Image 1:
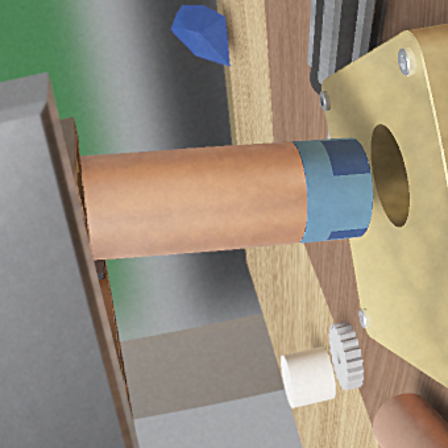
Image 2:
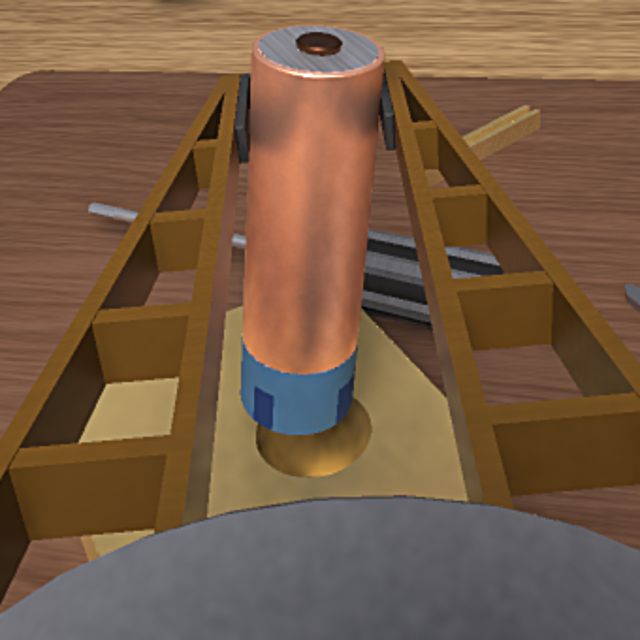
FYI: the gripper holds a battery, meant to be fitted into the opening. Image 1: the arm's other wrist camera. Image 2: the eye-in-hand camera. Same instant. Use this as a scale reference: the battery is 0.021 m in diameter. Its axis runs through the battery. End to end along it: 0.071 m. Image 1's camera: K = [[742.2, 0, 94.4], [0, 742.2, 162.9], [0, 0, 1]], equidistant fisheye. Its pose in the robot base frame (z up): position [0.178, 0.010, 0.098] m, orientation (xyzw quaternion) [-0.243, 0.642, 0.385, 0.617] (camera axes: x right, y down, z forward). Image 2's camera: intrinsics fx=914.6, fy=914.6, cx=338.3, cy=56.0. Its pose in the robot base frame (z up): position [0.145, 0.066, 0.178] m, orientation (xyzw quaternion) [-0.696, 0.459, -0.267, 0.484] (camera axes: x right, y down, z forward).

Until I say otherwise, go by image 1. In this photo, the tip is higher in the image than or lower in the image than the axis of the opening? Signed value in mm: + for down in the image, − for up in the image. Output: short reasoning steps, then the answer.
Tip at (356, 187), opening at (389, 175)
Gap along the axis ≈ 6.6 mm
Pushed straight in, it lands at (384, 181)
Its miss has a component of 4.1 px down in the image
Scale that way ≈ 4.8 px/mm
Offset = 4.1 / 4.8 = 0.9 mm
Final answer: 0.9
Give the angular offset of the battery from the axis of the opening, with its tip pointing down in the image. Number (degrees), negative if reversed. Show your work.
Tip at (356, 187)
50 mm back along its center line: (118, 205)
If it were straight, that would be at (122, 235)
The difference has a component of 29.6 px up in the image
At about 4.93 px/mm, that's 29.6 / 4.93 = 6.0 mm
Its rear end leans asin(6.0 / 50) = 7° that way, so its tip points down in the image
Final answer: 7
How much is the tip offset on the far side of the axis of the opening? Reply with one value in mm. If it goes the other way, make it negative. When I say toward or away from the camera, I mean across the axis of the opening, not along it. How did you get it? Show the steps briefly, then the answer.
Image 1: tip at (356, 187), opening at (389, 175)
Image 2: tip at (296, 393), opening at (313, 430)
Let g be the gap along the axis, d the offset away from image 1's camera, and s the offset downward in image 1
s ≈ 0.9 mm
In image 1 it looks 7.4 mm out along the axis: 0.95 g + 0.32 d = 7.4
In image 2 it looks -2.4 mm across the axis (right is positive): -0.44 d - 0.9 s = -2.4
Solving: g = 6.6 mm, d = 3.6 mm
Final answer: 3.6
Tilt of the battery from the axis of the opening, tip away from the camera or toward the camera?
away
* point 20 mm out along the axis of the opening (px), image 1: (298, 195)
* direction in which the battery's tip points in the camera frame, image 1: [1.00, -0.07, 0.00]
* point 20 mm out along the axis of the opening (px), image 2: (304, 345)
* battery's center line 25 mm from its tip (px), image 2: (303, 283)
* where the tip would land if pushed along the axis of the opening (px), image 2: (299, 420)
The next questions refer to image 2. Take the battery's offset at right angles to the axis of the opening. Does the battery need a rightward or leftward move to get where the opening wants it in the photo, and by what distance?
Rightward, 2.4 mm
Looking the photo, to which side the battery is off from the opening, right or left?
Left
